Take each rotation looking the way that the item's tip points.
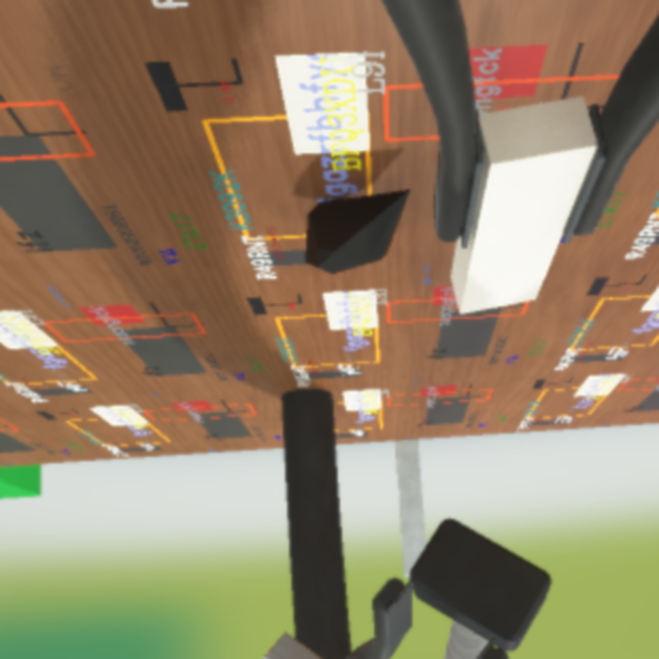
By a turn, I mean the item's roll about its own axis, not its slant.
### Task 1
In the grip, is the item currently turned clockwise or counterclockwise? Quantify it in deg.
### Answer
8.2° counterclockwise

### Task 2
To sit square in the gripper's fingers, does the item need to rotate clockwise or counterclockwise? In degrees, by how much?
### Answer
8.2° clockwise
